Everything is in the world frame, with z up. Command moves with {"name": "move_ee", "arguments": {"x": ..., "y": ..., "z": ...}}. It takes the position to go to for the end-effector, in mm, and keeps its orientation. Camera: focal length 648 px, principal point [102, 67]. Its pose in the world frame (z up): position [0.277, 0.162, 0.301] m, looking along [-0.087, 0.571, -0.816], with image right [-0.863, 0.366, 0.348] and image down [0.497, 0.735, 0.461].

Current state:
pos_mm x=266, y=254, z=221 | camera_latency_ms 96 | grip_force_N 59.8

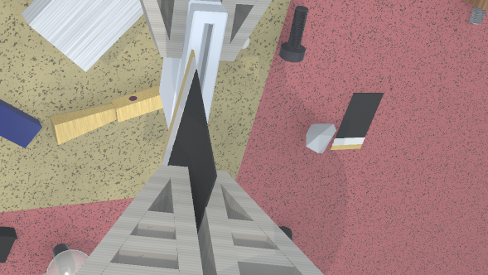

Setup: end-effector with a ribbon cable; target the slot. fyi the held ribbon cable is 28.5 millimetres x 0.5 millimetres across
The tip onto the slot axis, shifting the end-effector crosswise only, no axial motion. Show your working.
Now at x=266, y=254, z=221
Move by x=-6, y=-3, z=1
x: 266 - 6 = 260
y: 254 - 3 = 251
z: 221 + 1 = 222
So: {"name": "move_ee", "arguments": {"x": 260, "y": 251, "z": 222}}
